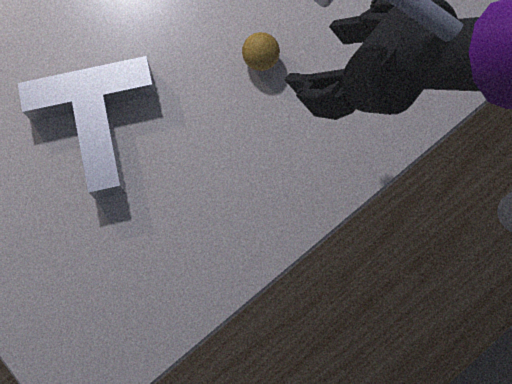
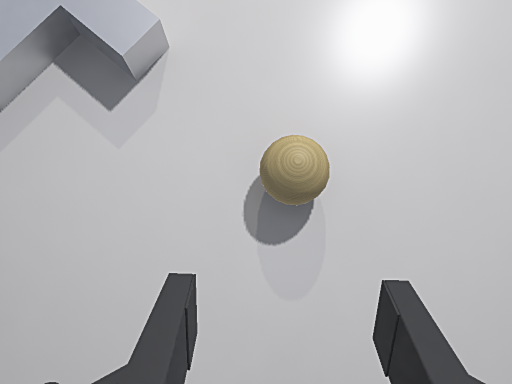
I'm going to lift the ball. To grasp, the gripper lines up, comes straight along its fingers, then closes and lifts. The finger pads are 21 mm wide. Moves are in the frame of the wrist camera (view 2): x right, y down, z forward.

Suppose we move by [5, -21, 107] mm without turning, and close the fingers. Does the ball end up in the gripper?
No
